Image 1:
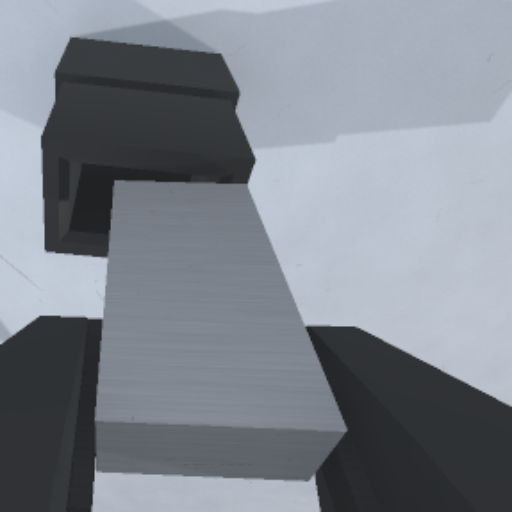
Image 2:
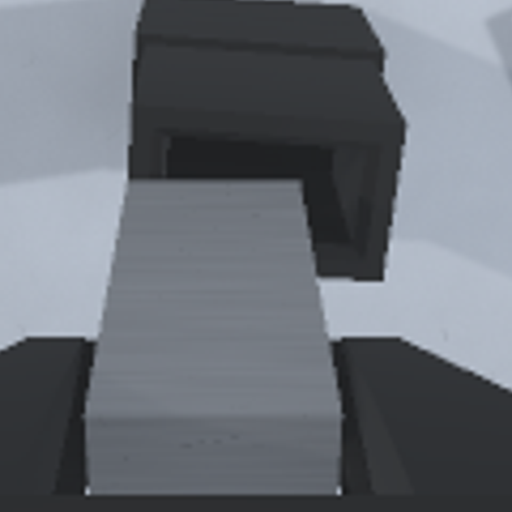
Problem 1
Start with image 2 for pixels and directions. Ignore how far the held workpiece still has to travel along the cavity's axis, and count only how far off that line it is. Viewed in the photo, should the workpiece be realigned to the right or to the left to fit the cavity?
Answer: Right
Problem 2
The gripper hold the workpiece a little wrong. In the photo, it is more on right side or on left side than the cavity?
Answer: Left side
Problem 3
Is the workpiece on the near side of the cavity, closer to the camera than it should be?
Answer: No
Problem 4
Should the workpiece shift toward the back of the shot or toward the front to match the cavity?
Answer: Toward the front
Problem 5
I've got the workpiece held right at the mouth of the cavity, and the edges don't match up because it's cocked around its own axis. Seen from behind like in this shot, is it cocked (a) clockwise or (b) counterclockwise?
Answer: b
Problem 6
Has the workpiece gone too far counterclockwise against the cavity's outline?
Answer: Yes
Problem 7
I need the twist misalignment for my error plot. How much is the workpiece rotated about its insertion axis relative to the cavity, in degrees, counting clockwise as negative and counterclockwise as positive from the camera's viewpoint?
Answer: 4.4°
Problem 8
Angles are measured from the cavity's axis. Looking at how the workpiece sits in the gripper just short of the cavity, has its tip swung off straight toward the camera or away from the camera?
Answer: Its tip has swung 1.7° toward the camera.
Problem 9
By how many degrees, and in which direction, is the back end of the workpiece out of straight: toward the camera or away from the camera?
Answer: 1.7°, away from the camera
